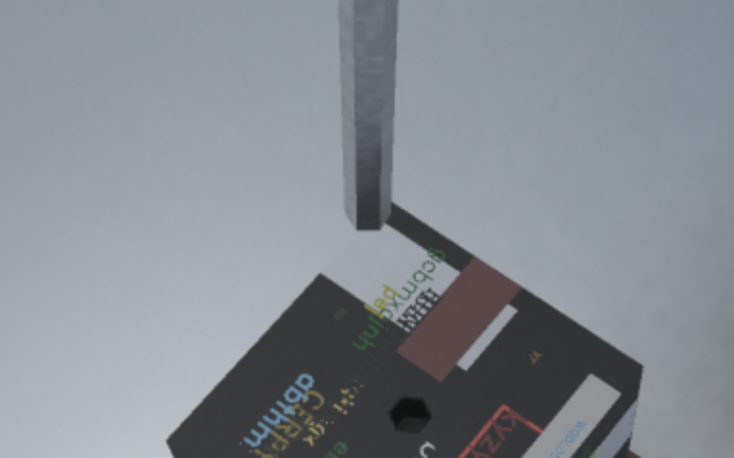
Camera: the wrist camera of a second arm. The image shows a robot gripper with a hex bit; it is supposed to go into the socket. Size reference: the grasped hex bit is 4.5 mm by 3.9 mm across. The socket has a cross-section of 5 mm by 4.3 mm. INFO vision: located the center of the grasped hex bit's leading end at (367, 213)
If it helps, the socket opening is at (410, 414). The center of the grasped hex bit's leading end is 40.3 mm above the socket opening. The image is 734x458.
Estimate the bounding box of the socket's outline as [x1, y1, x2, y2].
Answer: [390, 397, 429, 431]
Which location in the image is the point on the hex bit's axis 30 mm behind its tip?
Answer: (368, 51)
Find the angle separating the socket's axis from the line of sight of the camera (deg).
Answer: 26°
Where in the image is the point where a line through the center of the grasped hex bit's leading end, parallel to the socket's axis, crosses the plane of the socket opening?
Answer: (393, 398)
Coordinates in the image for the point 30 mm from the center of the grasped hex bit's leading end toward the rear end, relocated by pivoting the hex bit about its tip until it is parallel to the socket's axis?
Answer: (338, 7)
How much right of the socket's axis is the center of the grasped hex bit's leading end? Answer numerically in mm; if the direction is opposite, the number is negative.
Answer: -1.7
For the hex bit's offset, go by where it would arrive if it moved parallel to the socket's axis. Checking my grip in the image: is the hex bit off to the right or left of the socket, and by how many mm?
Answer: Left, 1.7 mm
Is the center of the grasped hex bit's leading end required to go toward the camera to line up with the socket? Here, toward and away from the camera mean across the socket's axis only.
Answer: yes
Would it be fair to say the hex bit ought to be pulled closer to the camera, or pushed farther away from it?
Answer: pulled
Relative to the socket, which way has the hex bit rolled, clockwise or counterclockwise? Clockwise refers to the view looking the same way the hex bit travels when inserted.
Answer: counterclockwise
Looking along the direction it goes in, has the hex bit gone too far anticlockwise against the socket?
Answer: Yes
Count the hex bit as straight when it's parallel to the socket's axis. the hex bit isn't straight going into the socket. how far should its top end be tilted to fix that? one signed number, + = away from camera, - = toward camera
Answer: +8°
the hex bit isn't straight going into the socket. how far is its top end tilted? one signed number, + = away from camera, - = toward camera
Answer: -8°
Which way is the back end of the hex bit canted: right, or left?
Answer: It's canted right.
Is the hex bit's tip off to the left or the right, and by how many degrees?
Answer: The left, 4°
